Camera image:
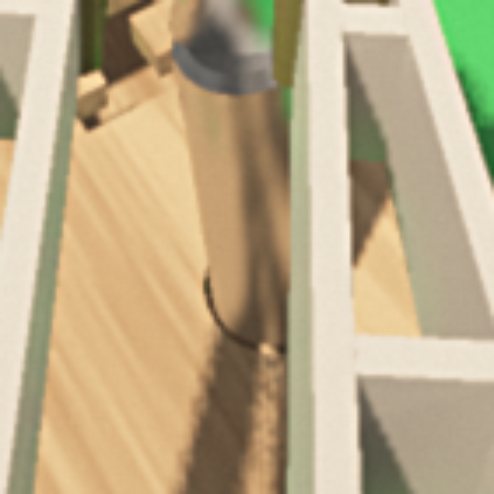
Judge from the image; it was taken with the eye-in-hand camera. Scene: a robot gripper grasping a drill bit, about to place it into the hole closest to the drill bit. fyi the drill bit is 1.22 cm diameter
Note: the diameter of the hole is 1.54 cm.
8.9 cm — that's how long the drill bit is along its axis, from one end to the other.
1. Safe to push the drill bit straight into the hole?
Not yet. Tilt the drill bit's upper end 2 deg towards the camera, pivoting on its lower end. Shift the drill bit 1.7 mm away from the camera. Then slide it straight in.
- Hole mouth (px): x=278, y=282
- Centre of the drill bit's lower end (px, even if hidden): x=274, y=295
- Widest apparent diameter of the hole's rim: 151 px
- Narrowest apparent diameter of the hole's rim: 138 px
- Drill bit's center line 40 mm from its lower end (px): x=239, y=31
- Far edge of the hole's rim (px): x=273, y=215
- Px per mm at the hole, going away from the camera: 9.0
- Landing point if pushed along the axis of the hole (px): x=274, y=298
